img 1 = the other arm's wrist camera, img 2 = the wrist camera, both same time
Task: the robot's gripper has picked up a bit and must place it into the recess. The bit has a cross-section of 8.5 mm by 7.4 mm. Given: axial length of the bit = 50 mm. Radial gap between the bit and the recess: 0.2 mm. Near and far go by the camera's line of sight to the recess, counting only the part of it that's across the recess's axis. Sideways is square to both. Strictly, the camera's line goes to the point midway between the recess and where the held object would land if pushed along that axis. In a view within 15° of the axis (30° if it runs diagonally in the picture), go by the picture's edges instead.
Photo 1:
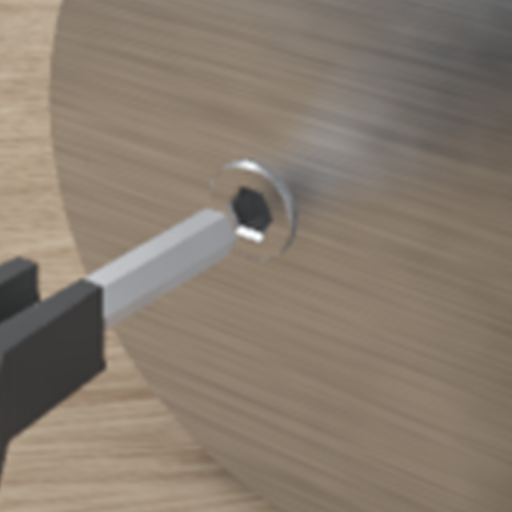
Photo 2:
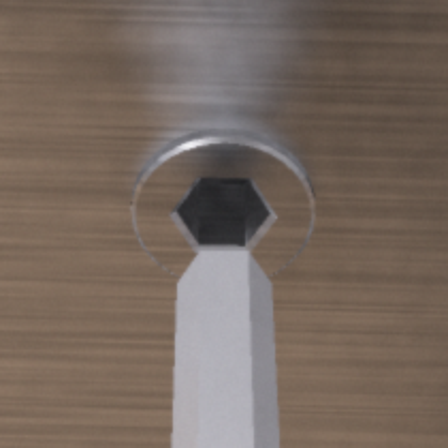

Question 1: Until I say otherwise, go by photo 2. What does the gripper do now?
Turn the bit 2 degrees clockwise, as seen from its rear end. Then push it straight in.

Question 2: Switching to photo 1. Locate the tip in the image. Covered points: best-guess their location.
[218, 231]

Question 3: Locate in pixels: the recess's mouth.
[249, 212]

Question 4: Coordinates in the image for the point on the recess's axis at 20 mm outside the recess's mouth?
[178, 253]

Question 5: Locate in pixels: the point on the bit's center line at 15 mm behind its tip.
[164, 263]

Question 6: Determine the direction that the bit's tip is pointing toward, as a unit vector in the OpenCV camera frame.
[0.62, -0.20, 0.76]

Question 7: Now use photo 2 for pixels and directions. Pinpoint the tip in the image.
[224, 279]

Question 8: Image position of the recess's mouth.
[223, 216]

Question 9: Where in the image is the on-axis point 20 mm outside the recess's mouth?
[224, 366]

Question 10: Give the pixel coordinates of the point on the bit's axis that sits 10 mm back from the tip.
[225, 358]

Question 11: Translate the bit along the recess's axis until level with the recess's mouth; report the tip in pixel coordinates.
[223, 217]

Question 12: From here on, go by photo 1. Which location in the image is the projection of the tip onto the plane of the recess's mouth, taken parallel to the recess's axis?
[249, 212]
